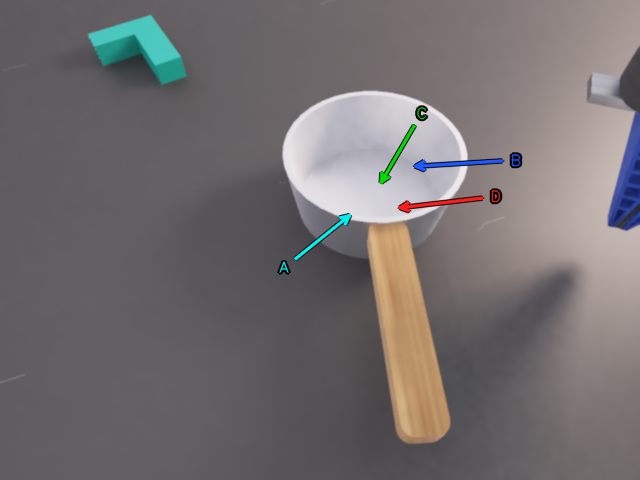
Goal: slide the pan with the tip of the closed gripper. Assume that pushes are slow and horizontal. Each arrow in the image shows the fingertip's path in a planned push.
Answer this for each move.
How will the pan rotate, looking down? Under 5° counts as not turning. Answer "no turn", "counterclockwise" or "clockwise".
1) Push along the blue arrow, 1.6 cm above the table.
counterclockwise
